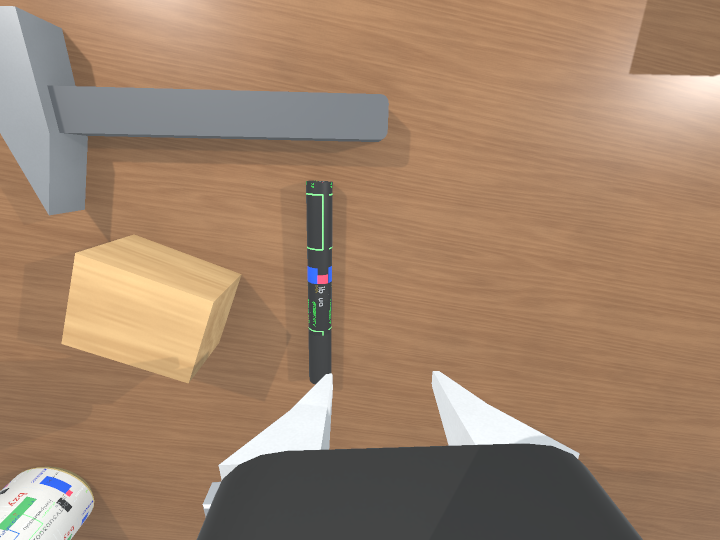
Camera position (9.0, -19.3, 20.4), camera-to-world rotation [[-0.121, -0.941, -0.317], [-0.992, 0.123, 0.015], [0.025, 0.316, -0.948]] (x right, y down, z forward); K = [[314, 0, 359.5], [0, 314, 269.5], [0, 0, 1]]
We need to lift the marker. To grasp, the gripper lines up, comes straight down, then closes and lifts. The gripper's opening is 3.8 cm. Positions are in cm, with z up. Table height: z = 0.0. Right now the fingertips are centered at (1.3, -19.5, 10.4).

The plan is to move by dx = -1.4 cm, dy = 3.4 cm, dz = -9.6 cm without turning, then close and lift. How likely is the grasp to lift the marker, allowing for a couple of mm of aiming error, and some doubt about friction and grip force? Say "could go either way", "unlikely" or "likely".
likely

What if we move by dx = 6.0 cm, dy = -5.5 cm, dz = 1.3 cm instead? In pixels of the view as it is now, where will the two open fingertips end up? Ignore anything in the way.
(495, 208) and (630, 206)
